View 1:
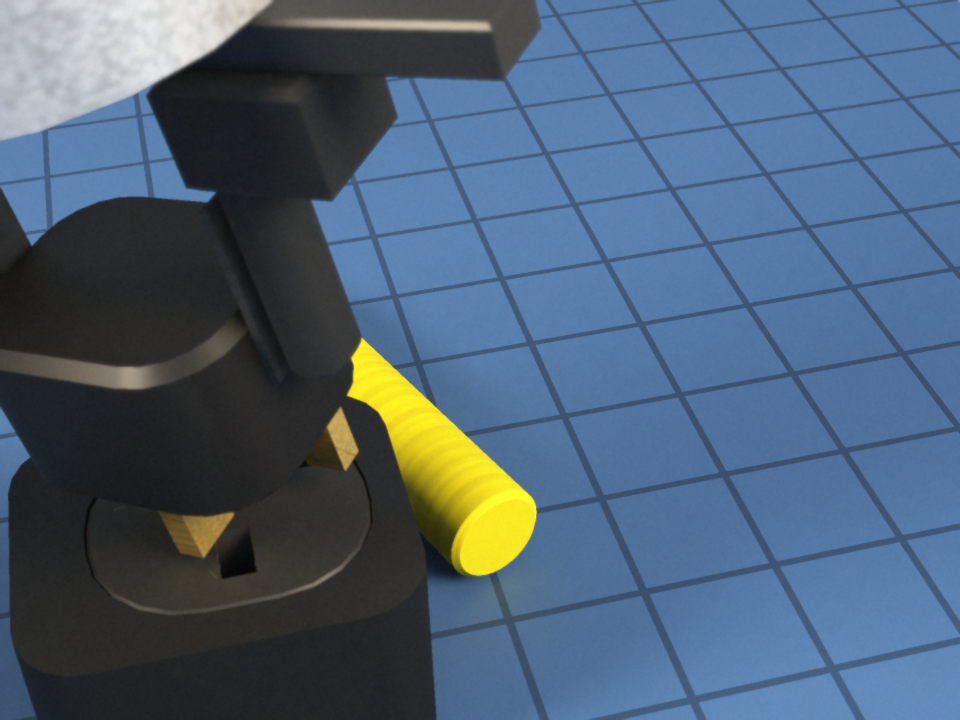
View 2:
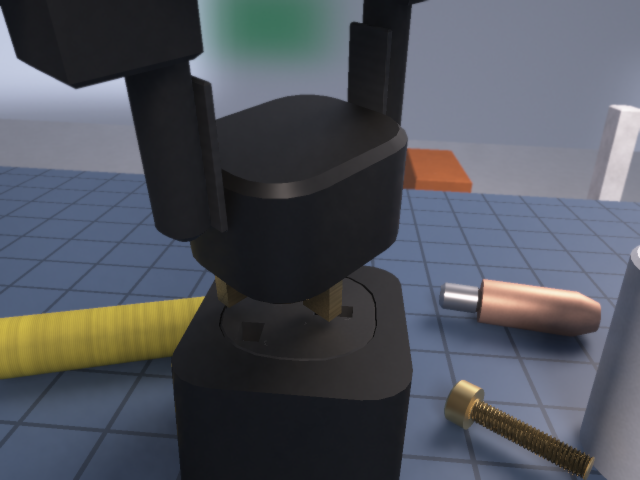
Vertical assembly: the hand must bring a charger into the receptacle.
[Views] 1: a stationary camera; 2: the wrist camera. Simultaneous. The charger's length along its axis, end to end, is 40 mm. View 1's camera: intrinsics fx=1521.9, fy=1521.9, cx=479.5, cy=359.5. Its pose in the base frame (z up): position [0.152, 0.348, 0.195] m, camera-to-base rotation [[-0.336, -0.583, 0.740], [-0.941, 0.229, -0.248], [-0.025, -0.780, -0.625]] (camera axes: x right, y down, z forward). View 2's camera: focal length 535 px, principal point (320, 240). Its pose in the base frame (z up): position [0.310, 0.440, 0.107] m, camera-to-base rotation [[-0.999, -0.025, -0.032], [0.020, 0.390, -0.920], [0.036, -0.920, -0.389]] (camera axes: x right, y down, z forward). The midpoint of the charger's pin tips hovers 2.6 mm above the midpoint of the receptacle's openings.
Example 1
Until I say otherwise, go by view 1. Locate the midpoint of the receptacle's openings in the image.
(228, 515)

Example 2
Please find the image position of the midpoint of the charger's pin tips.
(236, 496)

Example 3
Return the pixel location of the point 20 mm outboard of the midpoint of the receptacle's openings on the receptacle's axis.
(209, 407)

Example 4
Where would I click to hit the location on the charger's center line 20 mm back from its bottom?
(186, 393)

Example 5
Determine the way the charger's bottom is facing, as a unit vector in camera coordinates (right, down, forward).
[0.23, 0.74, 0.63]

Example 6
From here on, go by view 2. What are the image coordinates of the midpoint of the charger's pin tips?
(298, 295)

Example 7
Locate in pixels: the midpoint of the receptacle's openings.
(300, 308)

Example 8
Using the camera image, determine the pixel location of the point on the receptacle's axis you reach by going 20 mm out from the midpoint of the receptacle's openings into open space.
(302, 227)

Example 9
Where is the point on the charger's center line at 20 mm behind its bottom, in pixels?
(296, 222)

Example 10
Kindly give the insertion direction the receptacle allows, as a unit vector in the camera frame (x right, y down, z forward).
[-0.04, 0.92, 0.39]

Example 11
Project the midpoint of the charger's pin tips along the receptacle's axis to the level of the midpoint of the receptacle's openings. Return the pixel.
(298, 304)

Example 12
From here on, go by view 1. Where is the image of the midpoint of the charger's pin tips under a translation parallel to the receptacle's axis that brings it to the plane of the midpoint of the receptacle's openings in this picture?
(238, 509)

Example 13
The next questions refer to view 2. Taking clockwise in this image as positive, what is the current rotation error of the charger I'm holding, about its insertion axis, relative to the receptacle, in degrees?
+39°

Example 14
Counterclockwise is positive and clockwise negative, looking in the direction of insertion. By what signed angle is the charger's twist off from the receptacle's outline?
-39°

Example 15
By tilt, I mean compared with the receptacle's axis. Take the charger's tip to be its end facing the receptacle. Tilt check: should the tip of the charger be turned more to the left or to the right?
left

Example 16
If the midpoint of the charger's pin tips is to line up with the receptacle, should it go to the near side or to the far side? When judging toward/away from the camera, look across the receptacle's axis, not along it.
Near side

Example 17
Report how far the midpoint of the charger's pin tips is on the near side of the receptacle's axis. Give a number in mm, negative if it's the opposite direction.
-2

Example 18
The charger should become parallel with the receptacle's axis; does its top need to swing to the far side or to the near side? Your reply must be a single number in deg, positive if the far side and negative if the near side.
12

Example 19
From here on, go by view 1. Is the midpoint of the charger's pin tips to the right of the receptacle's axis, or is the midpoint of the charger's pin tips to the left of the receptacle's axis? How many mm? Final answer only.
2 mm right

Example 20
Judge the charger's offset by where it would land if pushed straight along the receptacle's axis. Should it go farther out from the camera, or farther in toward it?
Farther in toward the camera, 1 mm.
